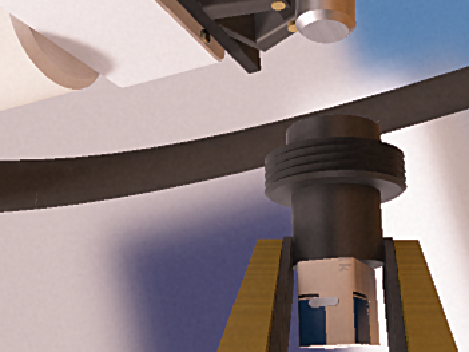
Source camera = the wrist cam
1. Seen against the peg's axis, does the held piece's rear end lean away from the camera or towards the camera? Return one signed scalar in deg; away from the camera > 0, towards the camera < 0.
0

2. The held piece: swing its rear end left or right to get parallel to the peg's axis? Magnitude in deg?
Left, 2 deg

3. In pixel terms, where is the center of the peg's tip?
(325, 31)

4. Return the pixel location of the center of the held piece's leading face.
(333, 131)

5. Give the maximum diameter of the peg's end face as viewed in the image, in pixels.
47 px

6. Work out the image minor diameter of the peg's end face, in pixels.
24 px

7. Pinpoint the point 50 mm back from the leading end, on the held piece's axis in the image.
(341, 328)

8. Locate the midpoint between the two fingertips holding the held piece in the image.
(338, 258)

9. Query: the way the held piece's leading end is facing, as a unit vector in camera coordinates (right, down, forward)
[-0.04, -0.92, 0.38]

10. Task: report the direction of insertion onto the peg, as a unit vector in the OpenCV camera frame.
[0.00, -0.92, 0.38]

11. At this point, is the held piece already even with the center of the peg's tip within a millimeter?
No

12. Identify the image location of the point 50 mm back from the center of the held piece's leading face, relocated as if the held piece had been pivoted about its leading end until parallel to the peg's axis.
(333, 329)

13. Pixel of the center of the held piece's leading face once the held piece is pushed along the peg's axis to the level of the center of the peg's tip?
(333, 33)
